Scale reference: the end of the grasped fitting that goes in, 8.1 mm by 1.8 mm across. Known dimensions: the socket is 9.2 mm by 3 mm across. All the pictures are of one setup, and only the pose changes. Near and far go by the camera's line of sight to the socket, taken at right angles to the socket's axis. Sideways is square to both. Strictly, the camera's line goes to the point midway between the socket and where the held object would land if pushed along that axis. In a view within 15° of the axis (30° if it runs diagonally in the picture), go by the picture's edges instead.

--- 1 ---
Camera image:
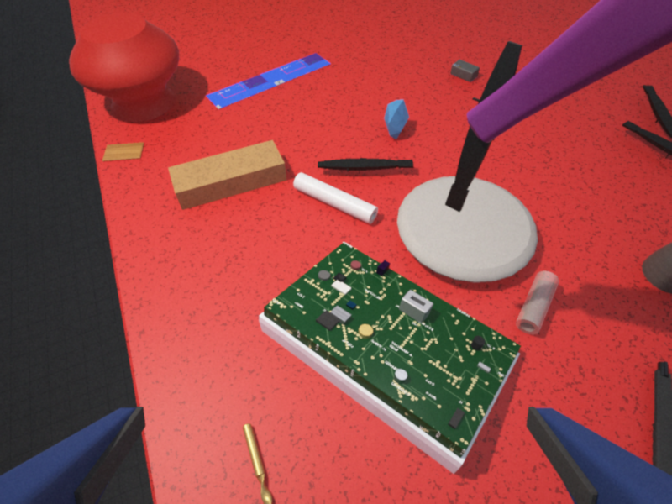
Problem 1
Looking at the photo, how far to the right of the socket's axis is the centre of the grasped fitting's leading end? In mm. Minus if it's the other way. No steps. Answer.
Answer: 0.0
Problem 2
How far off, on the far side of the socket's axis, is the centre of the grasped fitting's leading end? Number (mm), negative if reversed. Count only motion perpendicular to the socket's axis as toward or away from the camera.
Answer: 0.0
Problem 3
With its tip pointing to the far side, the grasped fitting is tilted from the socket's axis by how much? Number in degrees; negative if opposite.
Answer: 0
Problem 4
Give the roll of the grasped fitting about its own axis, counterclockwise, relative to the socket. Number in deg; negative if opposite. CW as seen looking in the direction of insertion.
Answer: 0
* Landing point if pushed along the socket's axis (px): x=417, y=300
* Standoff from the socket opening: 68.1 mm

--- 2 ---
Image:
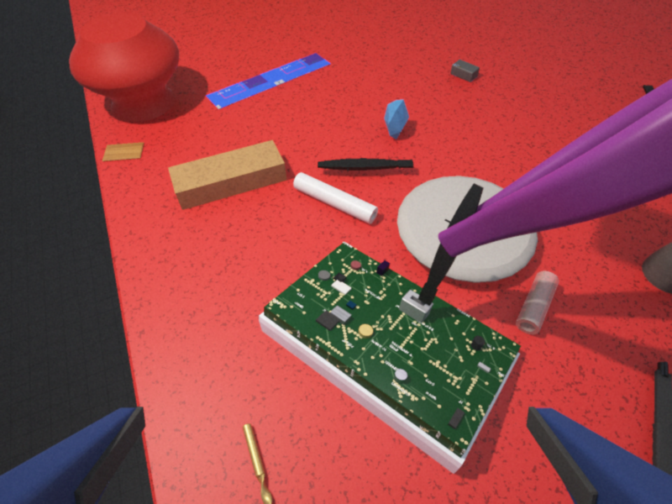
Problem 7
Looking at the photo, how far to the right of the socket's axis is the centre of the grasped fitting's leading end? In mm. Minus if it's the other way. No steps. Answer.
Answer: +3.6
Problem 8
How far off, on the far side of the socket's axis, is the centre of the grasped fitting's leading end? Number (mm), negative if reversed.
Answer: -1.0
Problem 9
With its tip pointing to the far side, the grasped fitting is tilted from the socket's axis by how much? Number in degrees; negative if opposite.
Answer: -11
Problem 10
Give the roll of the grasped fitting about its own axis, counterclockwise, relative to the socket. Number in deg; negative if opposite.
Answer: 0
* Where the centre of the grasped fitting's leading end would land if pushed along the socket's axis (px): x=423, y=304
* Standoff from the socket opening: 2.0 mm

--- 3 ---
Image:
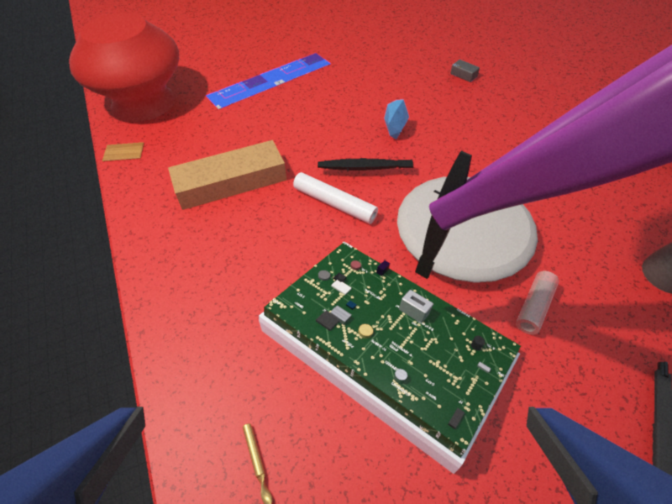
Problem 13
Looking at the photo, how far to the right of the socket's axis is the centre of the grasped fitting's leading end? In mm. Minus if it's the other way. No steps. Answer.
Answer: -2.9
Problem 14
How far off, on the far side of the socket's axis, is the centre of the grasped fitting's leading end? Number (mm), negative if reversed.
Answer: -3.1
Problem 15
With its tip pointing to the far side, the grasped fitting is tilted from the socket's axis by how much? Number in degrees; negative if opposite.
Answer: 0
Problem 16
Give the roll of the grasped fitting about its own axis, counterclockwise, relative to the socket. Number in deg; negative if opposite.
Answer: 0
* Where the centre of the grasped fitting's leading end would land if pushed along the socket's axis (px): x=411, y=302
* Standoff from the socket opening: 23.0 mm

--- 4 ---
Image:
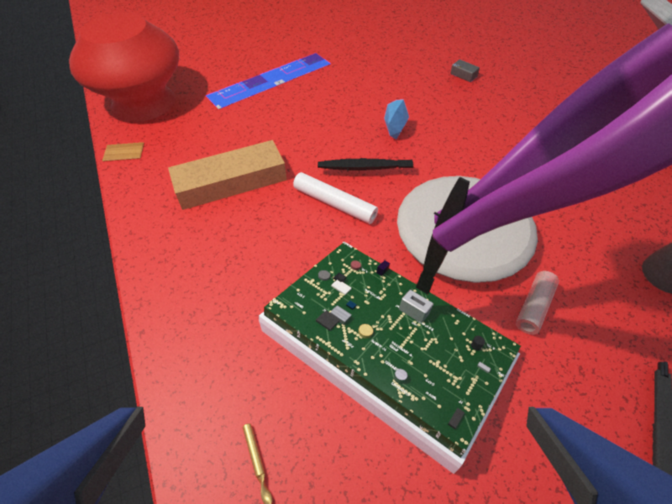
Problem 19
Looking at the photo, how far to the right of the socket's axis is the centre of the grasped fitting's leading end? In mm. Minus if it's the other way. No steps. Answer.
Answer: +0.3
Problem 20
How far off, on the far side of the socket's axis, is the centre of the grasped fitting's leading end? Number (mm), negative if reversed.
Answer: +0.4
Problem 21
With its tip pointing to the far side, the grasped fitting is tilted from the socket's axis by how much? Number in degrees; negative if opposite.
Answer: 0
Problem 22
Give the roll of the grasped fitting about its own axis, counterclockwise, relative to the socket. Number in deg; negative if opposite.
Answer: 0
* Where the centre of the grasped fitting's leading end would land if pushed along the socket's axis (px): x=418, y=300
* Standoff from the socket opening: 8.8 mm

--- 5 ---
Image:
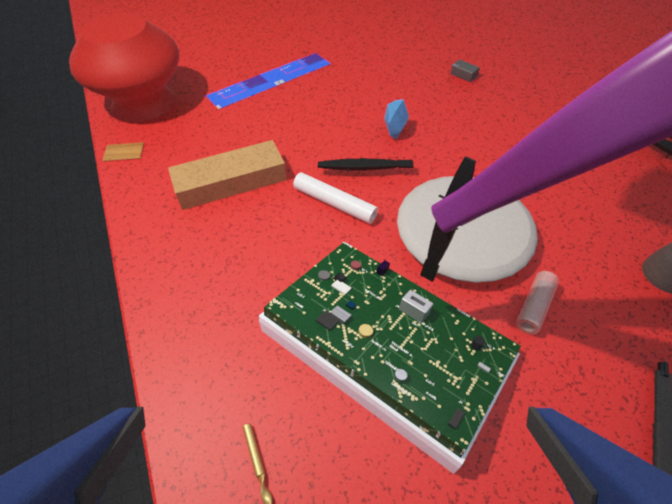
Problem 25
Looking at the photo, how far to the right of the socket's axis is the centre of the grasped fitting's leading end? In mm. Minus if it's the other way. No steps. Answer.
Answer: +0.2
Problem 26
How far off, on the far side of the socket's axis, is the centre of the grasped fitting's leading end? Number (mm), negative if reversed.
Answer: -0.2
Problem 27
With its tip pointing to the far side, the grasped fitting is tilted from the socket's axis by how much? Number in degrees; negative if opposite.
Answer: 0
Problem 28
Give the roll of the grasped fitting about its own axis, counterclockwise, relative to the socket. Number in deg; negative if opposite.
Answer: 0
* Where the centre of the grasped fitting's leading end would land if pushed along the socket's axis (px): x=418, y=301
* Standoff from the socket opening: 19.5 mm
